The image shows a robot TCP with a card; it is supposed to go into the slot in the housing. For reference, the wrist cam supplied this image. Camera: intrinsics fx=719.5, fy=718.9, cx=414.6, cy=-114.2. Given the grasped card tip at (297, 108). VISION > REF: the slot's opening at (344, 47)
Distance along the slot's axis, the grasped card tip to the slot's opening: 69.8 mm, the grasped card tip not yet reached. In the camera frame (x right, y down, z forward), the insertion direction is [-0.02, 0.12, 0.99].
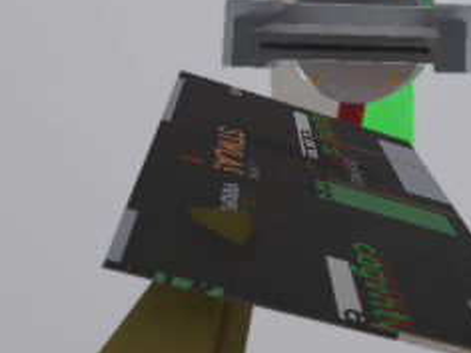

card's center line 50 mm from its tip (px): (319, 195)
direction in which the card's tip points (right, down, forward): [-0.23, 0.03, 0.97]
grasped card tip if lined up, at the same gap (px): (320, 80)
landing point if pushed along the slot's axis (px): (328, 67)

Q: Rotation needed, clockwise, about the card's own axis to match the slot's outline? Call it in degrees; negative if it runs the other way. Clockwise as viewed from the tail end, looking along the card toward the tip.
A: -18

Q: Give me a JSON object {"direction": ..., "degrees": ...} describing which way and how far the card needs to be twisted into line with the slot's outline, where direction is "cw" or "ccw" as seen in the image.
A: {"direction": "ccw", "degrees": 18}

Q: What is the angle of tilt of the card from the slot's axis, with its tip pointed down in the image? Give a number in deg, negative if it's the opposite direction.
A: -5

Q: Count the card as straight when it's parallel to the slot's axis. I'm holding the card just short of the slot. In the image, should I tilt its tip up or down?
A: Down

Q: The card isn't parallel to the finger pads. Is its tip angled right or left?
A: left

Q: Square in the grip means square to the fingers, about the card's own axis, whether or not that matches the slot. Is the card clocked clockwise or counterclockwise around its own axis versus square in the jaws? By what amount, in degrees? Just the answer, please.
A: clockwise, 19°

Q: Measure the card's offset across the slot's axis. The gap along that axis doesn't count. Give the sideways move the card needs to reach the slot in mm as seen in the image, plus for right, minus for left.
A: +4.9 mm

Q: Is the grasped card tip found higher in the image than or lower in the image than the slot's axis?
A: lower

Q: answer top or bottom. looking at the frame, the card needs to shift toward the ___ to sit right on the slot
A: top
